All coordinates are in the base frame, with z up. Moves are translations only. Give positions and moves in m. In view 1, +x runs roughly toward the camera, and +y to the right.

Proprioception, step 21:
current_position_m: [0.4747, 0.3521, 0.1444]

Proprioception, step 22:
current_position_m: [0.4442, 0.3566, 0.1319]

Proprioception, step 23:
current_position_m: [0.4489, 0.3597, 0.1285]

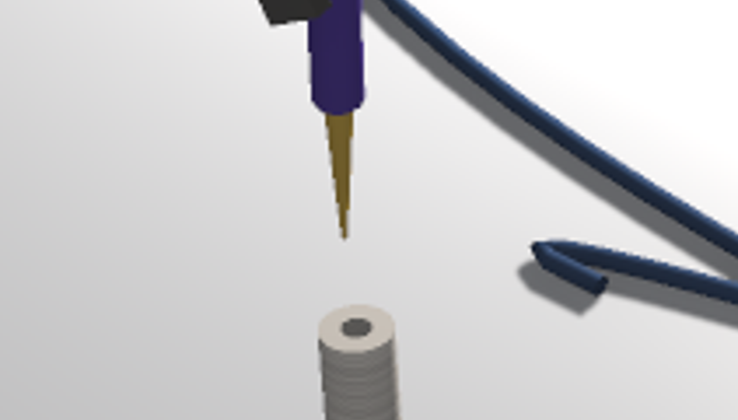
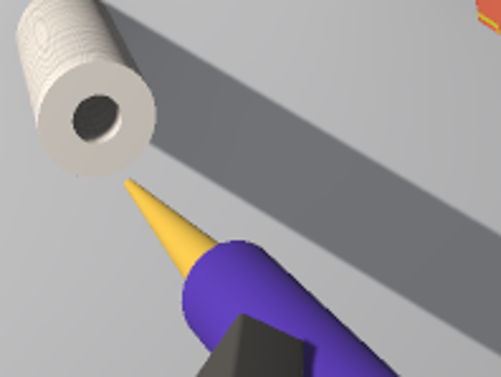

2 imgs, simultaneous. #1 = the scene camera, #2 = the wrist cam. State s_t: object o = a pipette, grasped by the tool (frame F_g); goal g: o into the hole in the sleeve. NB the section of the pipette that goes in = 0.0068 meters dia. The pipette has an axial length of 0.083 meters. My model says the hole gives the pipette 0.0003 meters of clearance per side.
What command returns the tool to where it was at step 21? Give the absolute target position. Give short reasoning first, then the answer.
Now at [0.4489, 0.3597, 0.1285]
Move by [0.0258, -0.0076, 0.0159]
x: 0.4489 + 0.0258 = 0.4747
y: 0.3597 - 0.0076 = 0.3521
z: 0.1285 + 0.0159 = 0.1444
Answer: [0.4747, 0.3521, 0.1444]

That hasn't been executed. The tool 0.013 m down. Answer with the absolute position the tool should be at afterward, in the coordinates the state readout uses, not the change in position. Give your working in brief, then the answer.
Now at [0.4489, 0.3597, 0.1285]
Move by [0.0000, 0.0000, -0.0130]
x: 0.4489 + 0.0000 = 0.4489
y: 0.3597 + 0.0000 = 0.3597
z: 0.1285 - 0.0130 = 0.1155
Answer: [0.4489, 0.3597, 0.1155]
